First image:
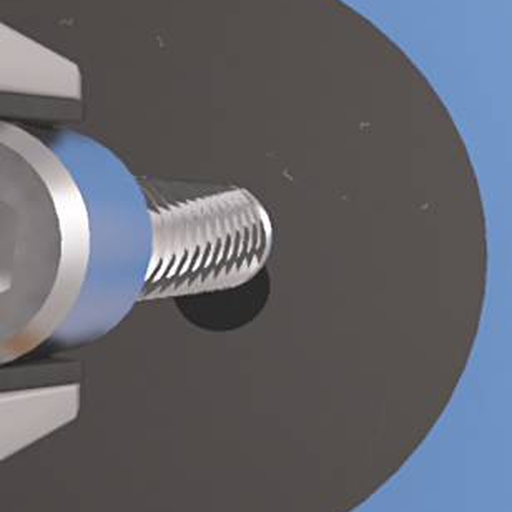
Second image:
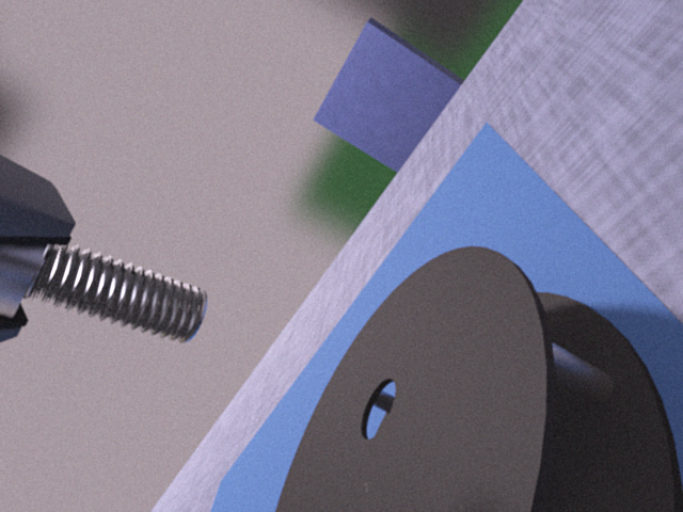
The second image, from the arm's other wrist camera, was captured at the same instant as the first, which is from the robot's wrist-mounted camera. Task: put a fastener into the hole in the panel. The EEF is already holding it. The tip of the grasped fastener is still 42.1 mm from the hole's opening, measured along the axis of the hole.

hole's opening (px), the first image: [221, 286]
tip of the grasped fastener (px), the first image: [221, 236]
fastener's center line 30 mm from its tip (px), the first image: [33, 240]
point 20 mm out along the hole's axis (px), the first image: [203, 279]
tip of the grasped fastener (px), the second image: [194, 316]
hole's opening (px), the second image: [377, 408]
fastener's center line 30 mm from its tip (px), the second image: [31, 264]
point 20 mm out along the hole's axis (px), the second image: [294, 365]
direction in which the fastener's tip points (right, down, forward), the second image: [0.77, 0.37, 0.53]
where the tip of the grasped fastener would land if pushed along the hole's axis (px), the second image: [368, 404]
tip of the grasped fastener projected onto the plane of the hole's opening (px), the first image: [253, 261]

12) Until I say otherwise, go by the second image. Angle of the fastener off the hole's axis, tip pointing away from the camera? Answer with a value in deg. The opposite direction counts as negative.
20

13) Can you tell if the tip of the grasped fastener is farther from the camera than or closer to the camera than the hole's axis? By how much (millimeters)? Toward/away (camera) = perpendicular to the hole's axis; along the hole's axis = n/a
farther, 5.6 mm

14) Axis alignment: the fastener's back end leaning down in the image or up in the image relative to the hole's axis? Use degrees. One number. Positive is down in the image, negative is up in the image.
9

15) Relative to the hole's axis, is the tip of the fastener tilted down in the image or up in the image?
up
